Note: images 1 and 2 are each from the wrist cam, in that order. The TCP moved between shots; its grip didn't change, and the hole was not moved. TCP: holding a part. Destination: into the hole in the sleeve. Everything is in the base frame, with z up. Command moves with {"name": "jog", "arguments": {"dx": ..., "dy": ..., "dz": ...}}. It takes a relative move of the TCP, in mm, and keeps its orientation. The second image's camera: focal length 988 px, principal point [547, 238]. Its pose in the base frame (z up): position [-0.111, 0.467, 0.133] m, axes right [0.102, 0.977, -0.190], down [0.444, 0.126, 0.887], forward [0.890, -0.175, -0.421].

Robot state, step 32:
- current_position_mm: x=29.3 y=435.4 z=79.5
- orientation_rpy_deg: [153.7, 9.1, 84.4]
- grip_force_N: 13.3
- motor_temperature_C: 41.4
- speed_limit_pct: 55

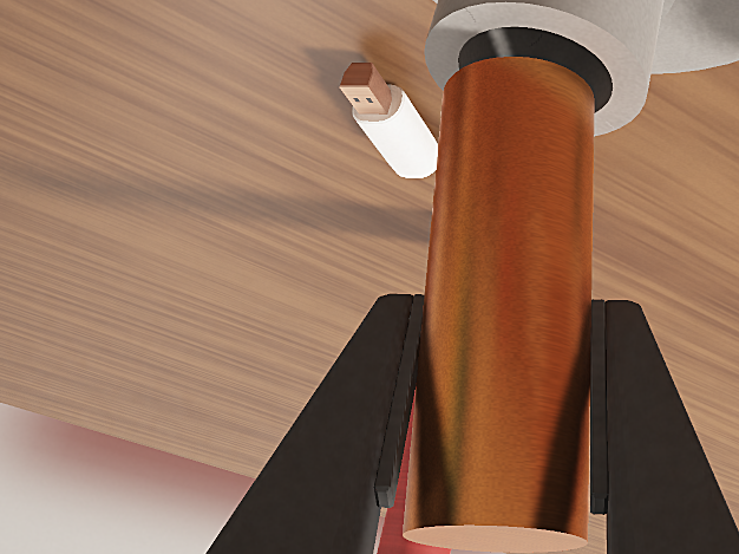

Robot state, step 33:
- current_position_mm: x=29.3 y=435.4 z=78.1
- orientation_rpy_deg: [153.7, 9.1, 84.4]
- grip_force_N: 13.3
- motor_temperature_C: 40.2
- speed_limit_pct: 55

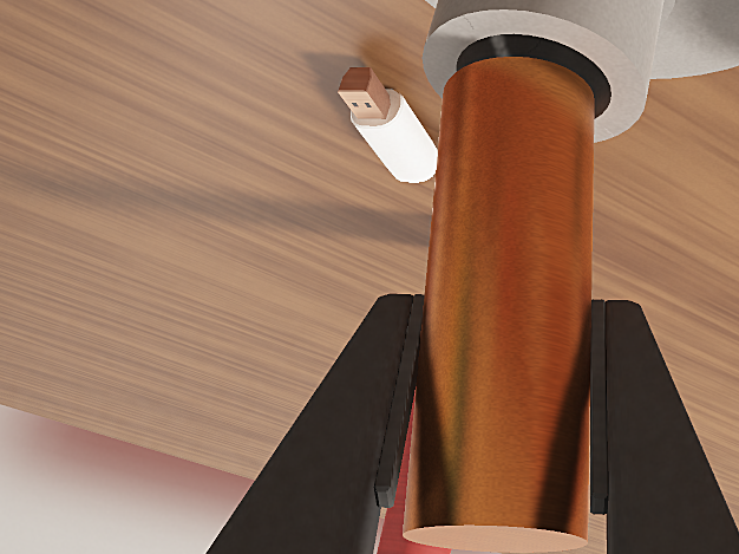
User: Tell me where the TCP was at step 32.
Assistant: x=29.3 y=435.4 z=79.5

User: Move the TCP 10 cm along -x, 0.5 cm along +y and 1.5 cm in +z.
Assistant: {"name": "jog", "arguments": {"dx": -100.0, "dy": 5.0, "dz": 15.0}}

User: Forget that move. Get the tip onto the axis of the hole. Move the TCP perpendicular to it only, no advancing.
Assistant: {"name": "jog", "arguments": {"dx": -2.2, "dy": 2.3, "dz": 0.0}}
